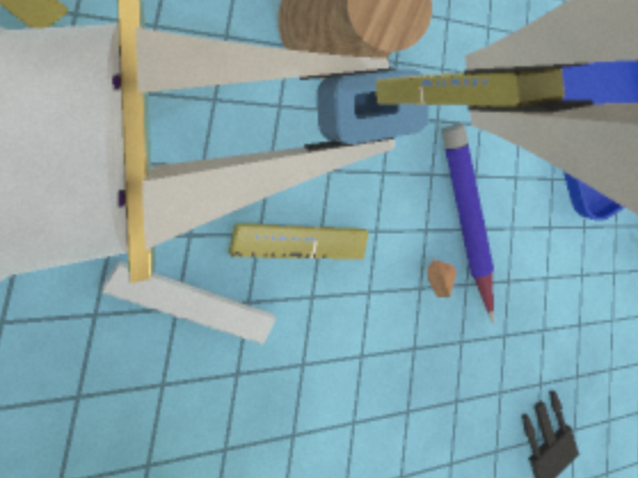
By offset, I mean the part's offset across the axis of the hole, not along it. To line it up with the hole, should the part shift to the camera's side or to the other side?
the other side

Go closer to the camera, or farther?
Farther.

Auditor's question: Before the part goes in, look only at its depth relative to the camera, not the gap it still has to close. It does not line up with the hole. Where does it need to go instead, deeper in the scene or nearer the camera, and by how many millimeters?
Deeper in the scene, 2.0 mm

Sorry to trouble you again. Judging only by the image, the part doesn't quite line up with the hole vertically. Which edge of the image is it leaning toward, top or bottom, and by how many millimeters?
Top, 5.1 mm

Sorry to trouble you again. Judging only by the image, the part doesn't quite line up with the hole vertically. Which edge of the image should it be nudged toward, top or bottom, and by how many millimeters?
Bottom, 5.1 mm
